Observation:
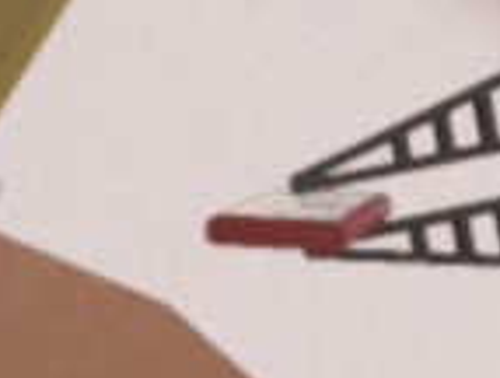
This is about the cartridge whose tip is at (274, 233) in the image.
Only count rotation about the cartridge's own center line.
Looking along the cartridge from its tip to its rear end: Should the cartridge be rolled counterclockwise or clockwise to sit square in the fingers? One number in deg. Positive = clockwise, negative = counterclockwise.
-14
